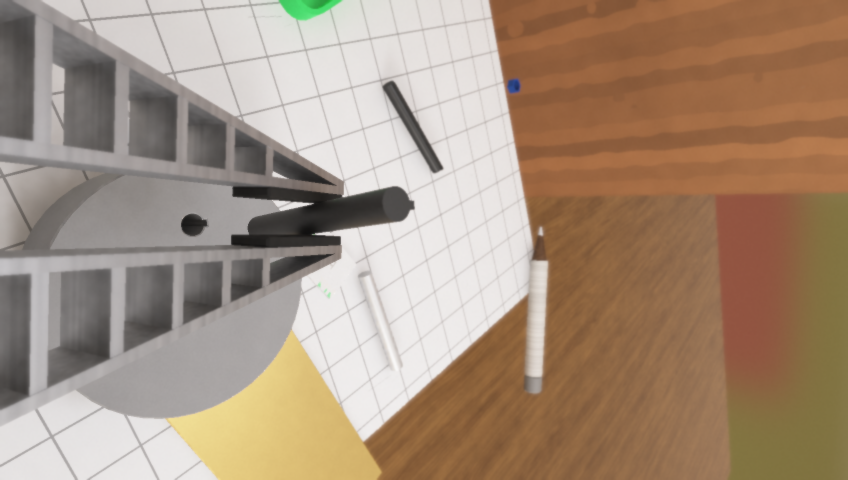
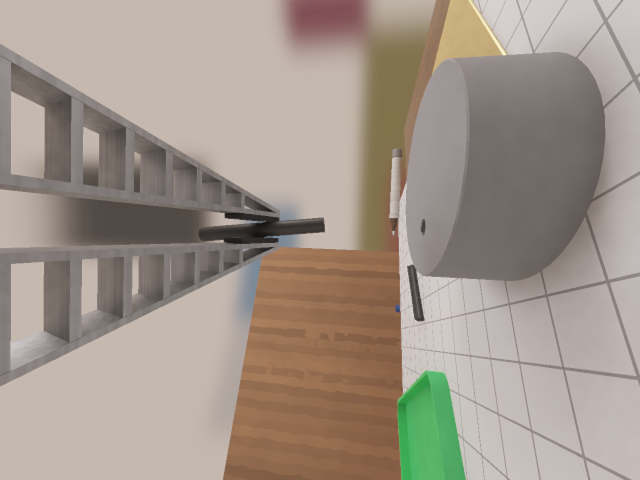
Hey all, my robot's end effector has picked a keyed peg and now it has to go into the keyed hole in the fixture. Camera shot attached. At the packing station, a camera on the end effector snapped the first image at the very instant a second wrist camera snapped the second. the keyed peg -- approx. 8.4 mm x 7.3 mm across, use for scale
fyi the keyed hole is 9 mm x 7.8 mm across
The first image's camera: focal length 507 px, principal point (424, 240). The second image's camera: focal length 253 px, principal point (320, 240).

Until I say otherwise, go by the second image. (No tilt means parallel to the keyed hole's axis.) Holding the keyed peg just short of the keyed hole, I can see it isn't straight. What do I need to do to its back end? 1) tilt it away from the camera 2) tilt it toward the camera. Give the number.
1
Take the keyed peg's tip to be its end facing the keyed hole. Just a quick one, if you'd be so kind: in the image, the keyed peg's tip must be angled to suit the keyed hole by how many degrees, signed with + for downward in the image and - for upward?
+6°
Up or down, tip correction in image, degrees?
Down 6°
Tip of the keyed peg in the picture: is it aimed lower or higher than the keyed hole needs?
higher
